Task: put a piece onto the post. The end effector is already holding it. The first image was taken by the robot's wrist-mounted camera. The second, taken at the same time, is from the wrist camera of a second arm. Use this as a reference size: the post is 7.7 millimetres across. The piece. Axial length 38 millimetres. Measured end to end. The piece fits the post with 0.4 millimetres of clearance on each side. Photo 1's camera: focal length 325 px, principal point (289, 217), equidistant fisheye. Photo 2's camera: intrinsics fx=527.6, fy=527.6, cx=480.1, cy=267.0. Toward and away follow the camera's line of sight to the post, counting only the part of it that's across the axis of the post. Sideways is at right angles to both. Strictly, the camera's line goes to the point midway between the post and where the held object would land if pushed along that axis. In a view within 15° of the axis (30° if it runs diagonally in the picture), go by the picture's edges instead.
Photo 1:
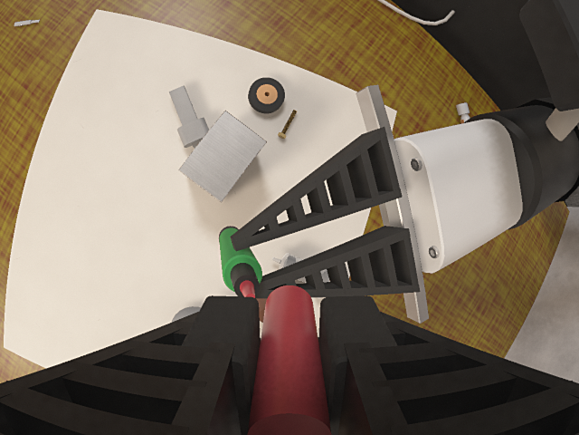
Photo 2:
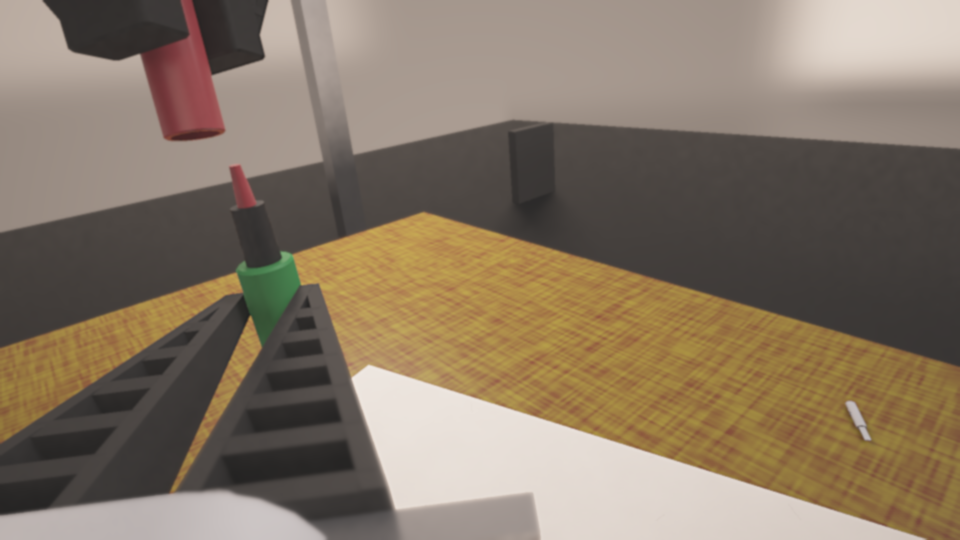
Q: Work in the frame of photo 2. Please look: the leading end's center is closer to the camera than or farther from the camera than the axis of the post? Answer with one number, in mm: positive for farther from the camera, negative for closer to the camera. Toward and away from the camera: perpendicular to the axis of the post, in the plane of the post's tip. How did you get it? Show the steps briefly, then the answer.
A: Photo 2: leading end at (195, 135), post at (234, 165)
Photo 1: leading end at (289, 306), post at (250, 297)
Let g be the gap along the axis, d the offset away from photo 2's camera, and s the offset to the right in photo 2
s ≈ -5.1 mm
In photo 2 it looks 6.6 mm out along the axis: 0.99 g + 0.14 d = 6.6
In photo 1 it looks 7.6 mm across the axis (right is positive): -0.92 d - 0.4 s = 7.6
Solving: g = 7.5 mm, d = -6.0 mm
So: -6.0
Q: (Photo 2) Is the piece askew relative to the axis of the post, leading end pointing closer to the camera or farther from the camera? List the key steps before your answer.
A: If it were straight, the piece would be seen about 85° from end-on
It's seen about 100° from end-on
Its tail end leans 100 - 85 = 15° farther from the camera, so its leading end points closer to the camera
So: closer
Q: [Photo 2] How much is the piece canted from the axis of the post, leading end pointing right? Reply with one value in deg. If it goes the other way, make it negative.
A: -3
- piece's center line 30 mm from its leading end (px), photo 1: (289, 400)
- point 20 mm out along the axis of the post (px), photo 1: (262, 332)
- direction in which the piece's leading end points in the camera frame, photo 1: [0.00, -0.21, 0.98]
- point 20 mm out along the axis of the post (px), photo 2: (202, 62)
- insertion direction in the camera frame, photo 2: [0.12, 0.91, 0.39]
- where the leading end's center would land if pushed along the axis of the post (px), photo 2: (208, 174)
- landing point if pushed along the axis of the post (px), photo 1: (282, 295)
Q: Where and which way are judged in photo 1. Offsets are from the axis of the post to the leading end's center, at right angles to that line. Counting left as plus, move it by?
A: 7.2 mm
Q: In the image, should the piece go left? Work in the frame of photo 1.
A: Yes
